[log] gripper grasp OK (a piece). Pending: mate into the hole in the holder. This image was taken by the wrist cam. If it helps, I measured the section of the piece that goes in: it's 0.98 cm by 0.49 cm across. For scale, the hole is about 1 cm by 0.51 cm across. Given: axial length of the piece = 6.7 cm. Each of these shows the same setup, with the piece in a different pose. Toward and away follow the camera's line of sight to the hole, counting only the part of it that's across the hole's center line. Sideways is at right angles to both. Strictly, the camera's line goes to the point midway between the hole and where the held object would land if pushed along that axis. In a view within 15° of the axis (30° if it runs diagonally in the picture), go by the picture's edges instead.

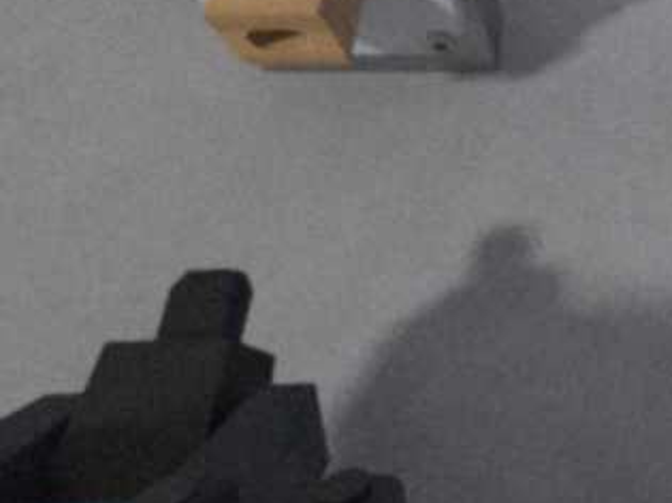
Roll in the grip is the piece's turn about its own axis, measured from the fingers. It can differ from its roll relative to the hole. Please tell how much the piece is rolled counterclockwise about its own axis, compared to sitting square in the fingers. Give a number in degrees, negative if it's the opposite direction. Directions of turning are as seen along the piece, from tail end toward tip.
0
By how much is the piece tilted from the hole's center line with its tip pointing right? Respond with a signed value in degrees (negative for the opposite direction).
0
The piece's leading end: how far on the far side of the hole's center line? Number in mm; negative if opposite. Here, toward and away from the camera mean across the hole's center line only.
0.0
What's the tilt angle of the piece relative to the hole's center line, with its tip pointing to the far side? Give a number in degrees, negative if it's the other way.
0
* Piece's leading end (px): [217, 273]
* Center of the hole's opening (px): [280, 40]
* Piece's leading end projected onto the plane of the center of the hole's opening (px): [280, 40]

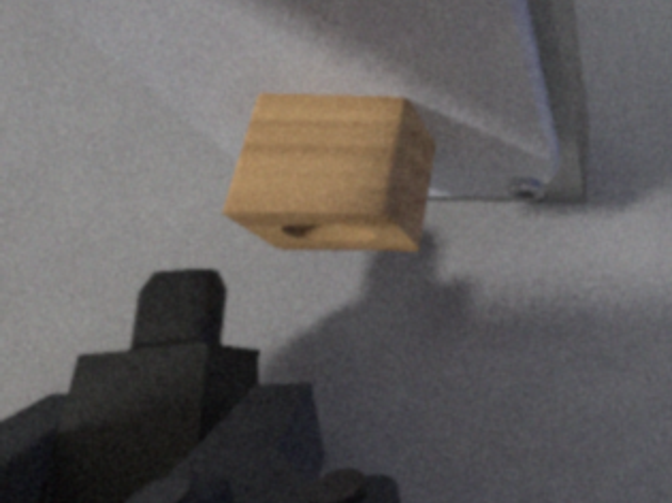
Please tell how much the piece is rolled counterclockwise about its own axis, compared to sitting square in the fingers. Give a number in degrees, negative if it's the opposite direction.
0
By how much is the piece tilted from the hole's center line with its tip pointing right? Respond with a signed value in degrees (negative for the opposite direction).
-8
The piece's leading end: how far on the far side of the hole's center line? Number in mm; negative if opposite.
21.5
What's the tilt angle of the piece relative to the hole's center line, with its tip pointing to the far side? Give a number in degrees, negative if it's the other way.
-3
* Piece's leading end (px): [186, 272]
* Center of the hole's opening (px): [328, 233]
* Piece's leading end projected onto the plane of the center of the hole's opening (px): [189, 262]

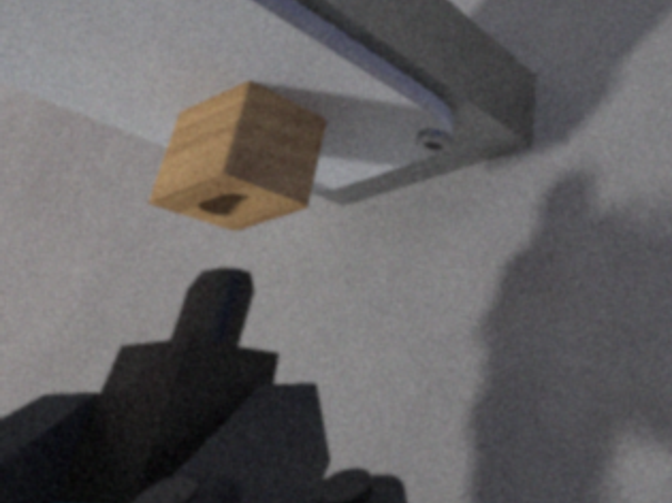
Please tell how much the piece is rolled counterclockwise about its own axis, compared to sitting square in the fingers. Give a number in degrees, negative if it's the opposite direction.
29
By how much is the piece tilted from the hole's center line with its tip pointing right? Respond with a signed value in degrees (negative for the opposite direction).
2
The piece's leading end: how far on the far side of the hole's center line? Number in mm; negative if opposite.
-3.7
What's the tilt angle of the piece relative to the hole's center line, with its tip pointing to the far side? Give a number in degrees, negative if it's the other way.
-4
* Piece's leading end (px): [226, 272]
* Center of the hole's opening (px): [230, 205]
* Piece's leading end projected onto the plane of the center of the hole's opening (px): [246, 198]

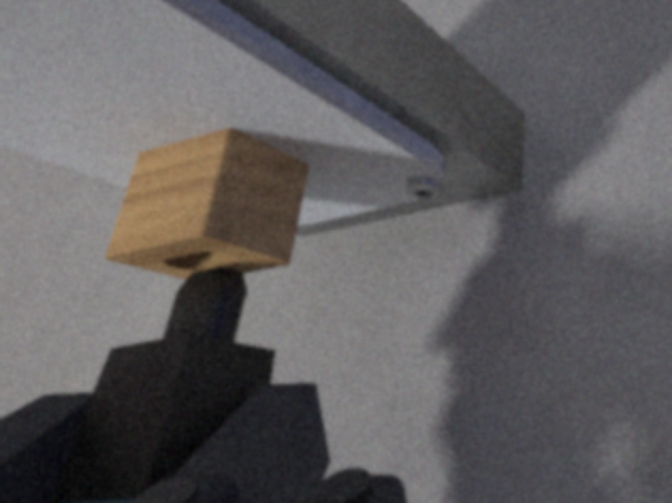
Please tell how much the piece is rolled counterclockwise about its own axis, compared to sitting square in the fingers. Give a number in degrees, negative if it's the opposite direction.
24
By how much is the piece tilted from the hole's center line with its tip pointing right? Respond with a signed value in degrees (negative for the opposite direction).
1
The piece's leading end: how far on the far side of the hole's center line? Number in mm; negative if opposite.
1.8
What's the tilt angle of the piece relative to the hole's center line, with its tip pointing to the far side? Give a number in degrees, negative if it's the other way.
1
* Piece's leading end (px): [217, 273]
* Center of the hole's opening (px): [201, 261]
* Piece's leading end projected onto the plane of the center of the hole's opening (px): [218, 267]

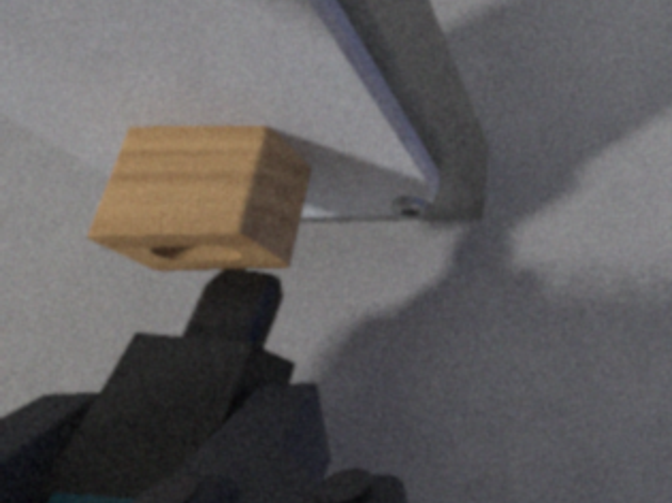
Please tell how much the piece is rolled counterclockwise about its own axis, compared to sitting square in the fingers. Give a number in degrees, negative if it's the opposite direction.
0
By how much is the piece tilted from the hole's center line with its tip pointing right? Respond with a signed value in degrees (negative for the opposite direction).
7
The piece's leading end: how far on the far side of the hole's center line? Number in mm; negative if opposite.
3.8
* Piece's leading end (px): [252, 274]
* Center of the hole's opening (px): [196, 253]
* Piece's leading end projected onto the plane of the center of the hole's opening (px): [253, 270]

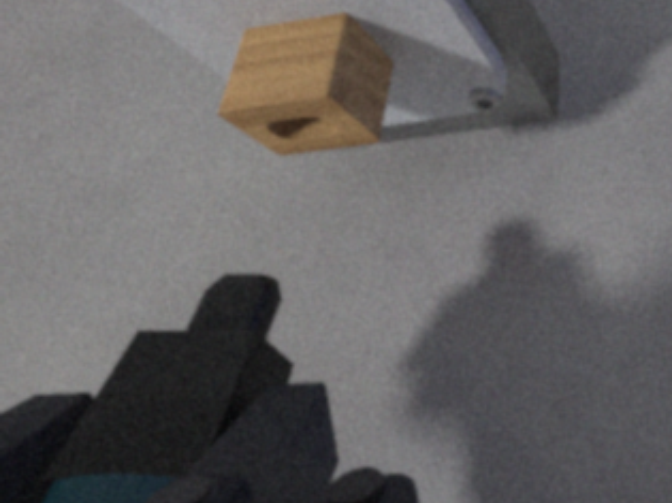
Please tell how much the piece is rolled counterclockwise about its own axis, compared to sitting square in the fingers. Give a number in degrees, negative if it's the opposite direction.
0
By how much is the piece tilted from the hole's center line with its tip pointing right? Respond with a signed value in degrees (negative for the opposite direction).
7
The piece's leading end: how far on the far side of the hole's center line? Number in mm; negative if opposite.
8.6
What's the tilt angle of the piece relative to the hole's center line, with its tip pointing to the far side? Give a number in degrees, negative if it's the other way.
8
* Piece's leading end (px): [250, 280]
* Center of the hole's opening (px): [302, 128]
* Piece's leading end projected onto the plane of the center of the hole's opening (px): [283, 151]

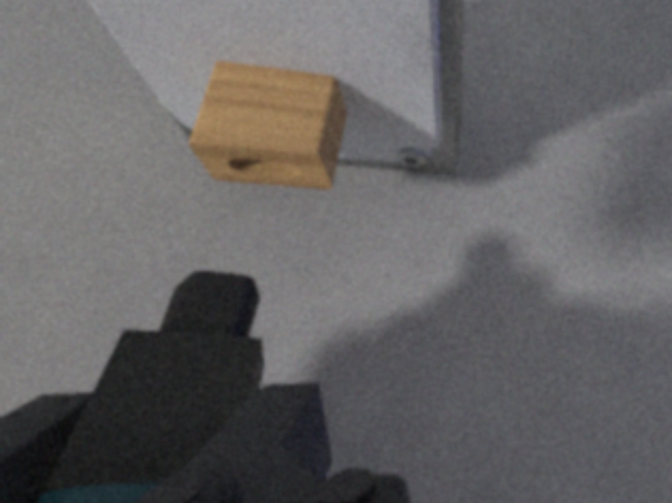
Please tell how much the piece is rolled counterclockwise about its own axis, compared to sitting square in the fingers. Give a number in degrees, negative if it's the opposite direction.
-24
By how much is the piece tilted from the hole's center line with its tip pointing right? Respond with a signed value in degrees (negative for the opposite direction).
2
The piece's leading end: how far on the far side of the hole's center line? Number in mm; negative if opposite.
-5.0
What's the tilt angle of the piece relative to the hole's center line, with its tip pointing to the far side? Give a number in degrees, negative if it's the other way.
7
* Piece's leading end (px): [223, 277]
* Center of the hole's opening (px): [265, 168]
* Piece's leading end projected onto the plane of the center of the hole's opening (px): [257, 152]

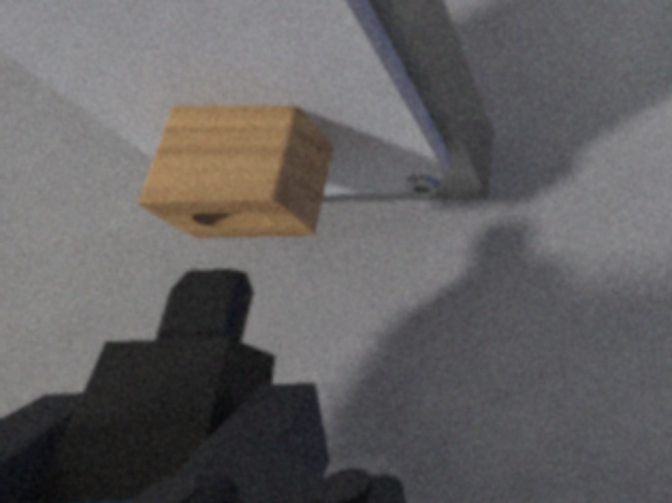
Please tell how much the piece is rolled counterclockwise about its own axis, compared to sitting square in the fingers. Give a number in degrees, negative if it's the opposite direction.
0
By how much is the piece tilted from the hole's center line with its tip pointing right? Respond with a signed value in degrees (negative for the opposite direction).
0
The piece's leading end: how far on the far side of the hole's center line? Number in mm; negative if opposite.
0.0
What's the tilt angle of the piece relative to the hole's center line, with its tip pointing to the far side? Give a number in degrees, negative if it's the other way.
0
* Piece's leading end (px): [217, 273]
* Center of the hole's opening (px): [232, 220]
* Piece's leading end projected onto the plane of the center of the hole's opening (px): [232, 220]
